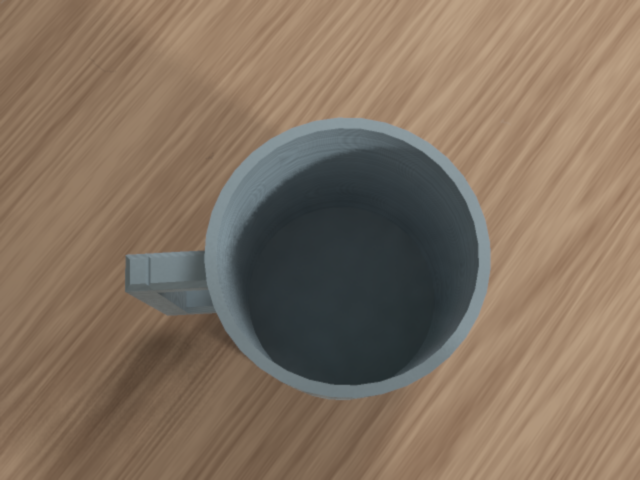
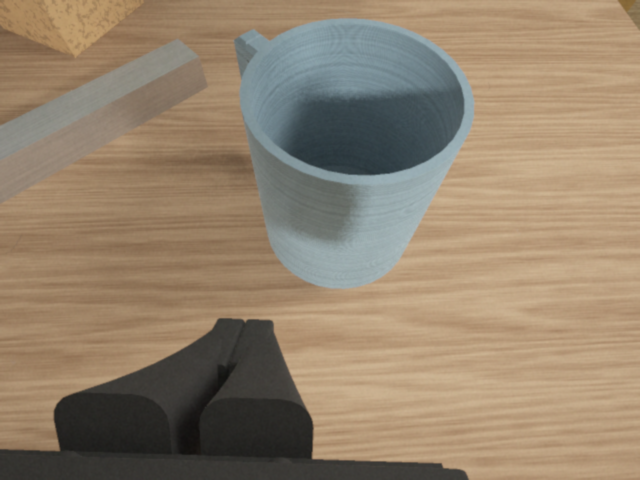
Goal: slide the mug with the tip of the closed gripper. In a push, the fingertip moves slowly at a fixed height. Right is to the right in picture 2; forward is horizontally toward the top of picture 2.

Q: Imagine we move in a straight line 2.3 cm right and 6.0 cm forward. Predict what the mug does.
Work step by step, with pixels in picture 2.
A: The push goes from [245, 335] to [316, 184].
In picture 2, it goes mostly up.
The center of mass is at [335, 173]. Projected to the push's height, it's at [340, 132].
The push's line passes through the center of mass.
Pushing up, through the center of mass, slides it with almost no turn.
Answer: It slides along with almost no turn.

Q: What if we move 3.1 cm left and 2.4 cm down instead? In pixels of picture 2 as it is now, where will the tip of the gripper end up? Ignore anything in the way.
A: [173, 349]

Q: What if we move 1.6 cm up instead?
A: [236, 322]
